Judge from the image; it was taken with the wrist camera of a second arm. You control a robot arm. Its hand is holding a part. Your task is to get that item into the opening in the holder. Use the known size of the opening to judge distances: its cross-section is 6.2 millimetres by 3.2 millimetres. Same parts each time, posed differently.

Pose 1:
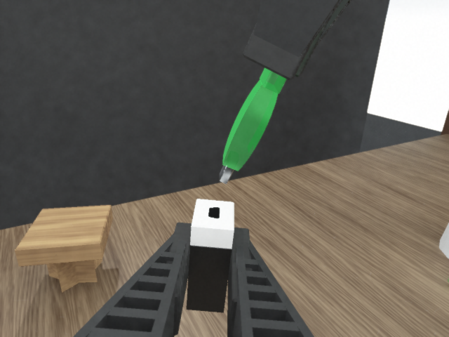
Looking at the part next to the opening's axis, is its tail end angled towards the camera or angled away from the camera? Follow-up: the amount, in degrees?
towards, 2°
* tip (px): (222, 178)
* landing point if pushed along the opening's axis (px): (220, 198)

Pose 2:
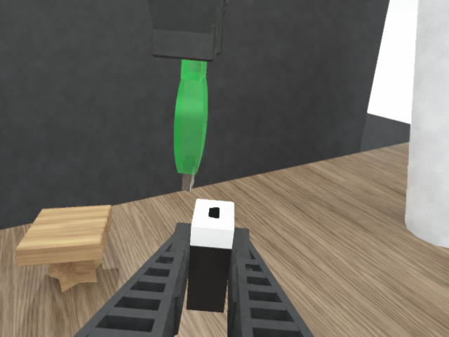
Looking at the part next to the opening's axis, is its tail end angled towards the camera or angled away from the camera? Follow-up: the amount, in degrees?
towards, 1°
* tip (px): (187, 186)
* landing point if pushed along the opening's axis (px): (186, 209)
